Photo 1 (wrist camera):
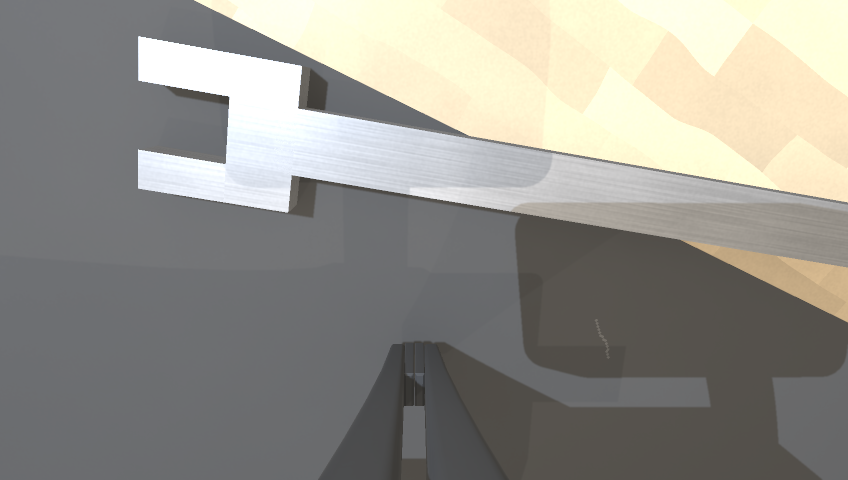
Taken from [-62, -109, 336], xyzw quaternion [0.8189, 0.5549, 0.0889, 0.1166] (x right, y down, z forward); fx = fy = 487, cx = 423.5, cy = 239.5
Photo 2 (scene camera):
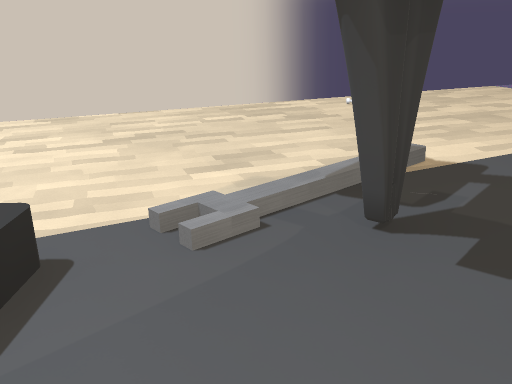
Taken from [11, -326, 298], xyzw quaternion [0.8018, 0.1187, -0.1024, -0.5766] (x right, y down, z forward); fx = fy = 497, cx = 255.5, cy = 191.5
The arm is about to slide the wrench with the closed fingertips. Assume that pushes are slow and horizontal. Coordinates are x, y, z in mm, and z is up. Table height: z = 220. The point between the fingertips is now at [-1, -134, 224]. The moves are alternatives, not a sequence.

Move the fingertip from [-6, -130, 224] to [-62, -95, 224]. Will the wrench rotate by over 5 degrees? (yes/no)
yes

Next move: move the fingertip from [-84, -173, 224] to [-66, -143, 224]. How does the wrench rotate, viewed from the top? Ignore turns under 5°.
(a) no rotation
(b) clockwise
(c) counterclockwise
a

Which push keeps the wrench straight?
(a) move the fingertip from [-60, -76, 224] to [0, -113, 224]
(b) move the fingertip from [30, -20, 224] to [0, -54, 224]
(b)

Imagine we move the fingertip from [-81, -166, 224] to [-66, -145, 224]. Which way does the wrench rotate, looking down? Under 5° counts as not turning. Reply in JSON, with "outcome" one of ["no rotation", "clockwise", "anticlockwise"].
{"outcome": "no rotation"}

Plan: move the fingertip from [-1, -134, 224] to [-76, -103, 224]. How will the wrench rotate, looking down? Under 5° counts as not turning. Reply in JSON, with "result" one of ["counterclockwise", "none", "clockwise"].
{"result": "clockwise"}

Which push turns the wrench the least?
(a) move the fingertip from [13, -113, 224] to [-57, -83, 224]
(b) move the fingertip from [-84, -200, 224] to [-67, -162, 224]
(b)

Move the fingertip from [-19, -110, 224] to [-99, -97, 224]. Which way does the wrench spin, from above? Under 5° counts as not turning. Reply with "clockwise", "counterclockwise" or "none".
clockwise

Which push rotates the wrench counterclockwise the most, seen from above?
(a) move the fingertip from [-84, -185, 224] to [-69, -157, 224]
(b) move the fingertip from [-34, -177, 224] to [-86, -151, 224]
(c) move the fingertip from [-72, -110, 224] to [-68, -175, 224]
(c)
